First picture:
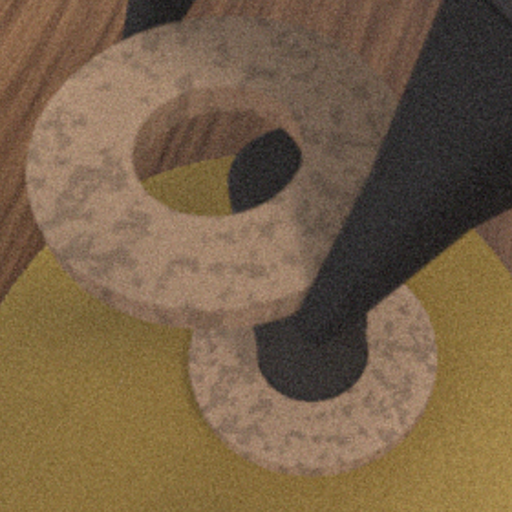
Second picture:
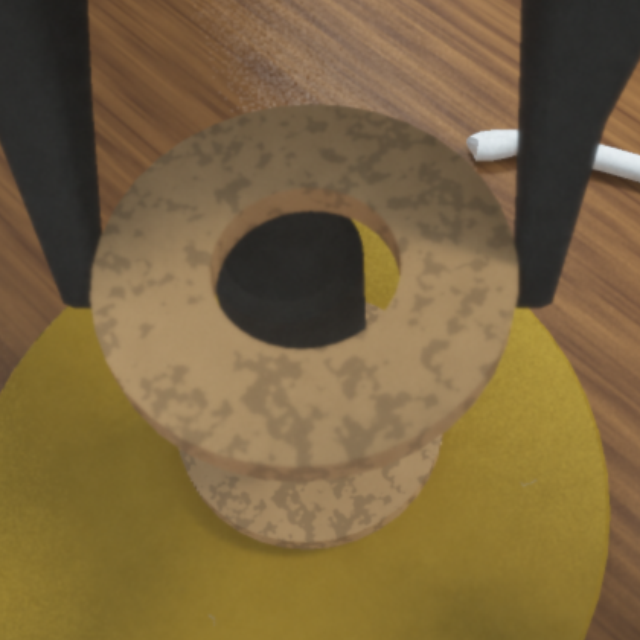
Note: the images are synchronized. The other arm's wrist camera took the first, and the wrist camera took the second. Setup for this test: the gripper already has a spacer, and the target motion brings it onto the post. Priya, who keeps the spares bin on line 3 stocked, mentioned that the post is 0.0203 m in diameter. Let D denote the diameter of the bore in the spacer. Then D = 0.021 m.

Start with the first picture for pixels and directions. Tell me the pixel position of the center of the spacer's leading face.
x=222, y=172
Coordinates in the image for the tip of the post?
x=297, y=169
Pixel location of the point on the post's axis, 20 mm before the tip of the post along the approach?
x=288, y=61
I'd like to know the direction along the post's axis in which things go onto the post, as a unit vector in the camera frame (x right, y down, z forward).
[0.03, 0.48, 0.87]
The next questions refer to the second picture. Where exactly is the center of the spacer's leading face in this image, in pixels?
x=308, y=285
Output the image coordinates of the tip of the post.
x=285, y=246
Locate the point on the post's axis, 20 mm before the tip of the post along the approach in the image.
x=270, y=150
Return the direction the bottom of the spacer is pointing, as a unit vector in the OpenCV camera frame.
[0.00, 0.54, 0.84]
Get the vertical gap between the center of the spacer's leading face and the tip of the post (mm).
10.9
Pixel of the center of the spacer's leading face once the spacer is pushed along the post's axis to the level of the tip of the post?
x=314, y=330
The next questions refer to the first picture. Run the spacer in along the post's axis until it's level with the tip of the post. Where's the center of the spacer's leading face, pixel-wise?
x=232, y=225
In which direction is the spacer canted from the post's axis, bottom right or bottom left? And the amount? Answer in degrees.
0.7° left
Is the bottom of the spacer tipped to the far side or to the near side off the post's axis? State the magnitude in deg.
0.3° to the near side
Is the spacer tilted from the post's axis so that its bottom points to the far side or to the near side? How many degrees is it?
0.3° to the near side
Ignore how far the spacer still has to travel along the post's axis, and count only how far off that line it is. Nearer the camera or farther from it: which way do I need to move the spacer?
Farther from it.
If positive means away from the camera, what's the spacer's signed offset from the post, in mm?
-8.3 mm
